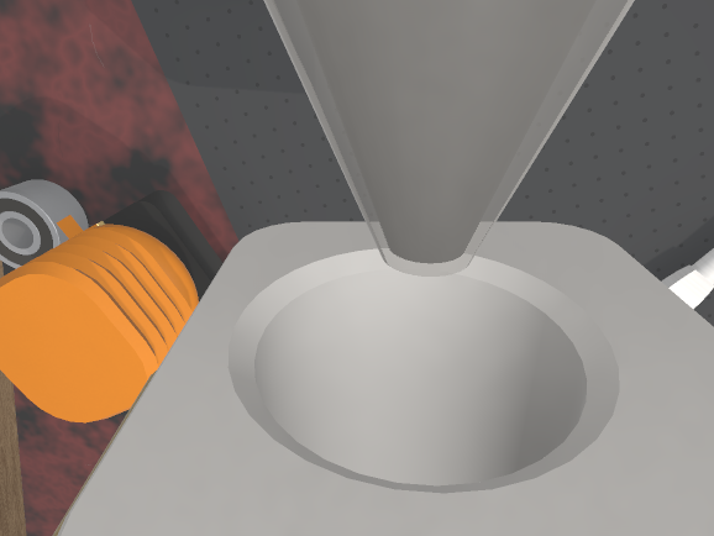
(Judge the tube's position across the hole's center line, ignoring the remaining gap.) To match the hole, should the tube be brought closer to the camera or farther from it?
Farther
